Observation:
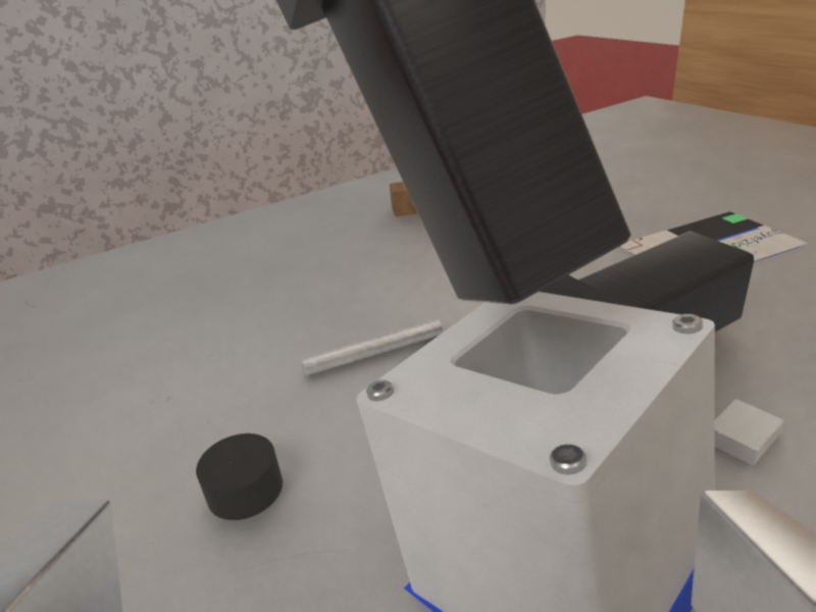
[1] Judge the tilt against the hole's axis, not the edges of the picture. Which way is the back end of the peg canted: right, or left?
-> It's canted left.

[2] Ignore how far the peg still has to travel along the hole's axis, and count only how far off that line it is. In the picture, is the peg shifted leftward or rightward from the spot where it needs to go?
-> It's shifted rightward.

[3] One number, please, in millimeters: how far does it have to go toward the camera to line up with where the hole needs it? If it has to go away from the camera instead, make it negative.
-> -5.2 mm

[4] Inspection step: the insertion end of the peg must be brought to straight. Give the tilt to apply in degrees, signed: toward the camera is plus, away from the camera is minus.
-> -12°

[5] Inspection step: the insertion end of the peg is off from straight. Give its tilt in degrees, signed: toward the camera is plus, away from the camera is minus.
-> 12°
